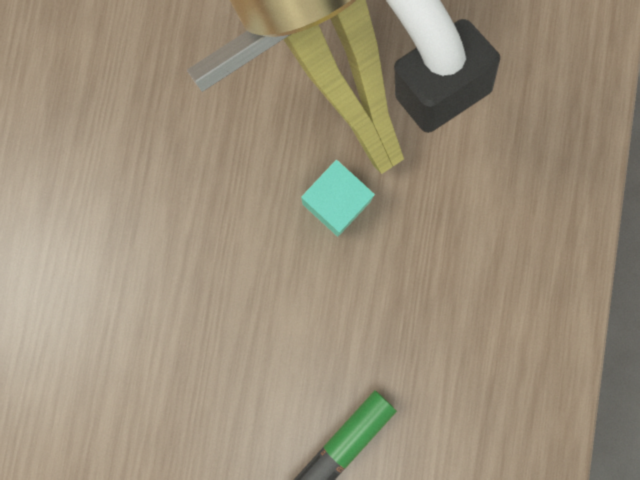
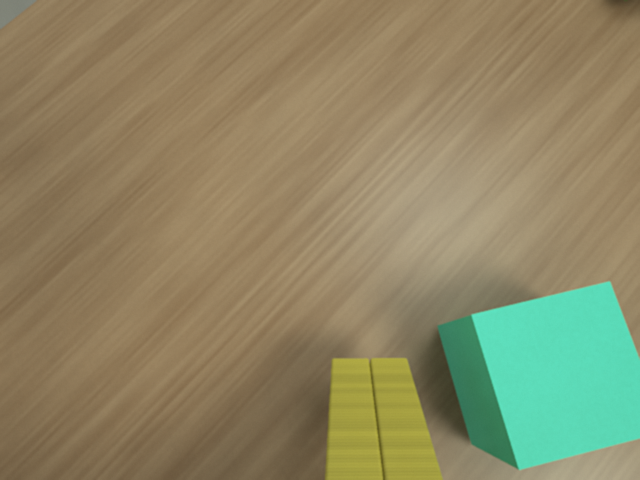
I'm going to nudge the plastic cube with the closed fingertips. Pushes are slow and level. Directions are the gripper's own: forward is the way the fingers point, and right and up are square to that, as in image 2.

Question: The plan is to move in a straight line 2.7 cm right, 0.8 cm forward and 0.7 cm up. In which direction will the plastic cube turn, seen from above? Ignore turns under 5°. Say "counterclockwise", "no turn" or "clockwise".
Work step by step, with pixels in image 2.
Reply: The push goes from (368, 376) to (499, 321).
In image 2, it goes mostly right.
The center of mass is at (534, 370).
The push's line passes above the center of mass.
Pushing right, above the center of mass, turns it clockwise.
Answer: clockwise

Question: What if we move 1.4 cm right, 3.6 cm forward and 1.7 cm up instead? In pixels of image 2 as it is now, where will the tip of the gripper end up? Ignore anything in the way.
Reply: (414, 213)
